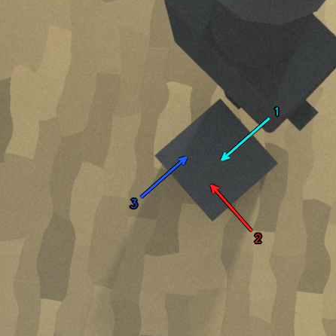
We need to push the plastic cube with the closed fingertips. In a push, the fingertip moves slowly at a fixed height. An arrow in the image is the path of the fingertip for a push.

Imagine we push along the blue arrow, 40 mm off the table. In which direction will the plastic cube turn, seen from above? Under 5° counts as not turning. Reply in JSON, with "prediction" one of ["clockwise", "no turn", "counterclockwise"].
{"prediction": "clockwise"}
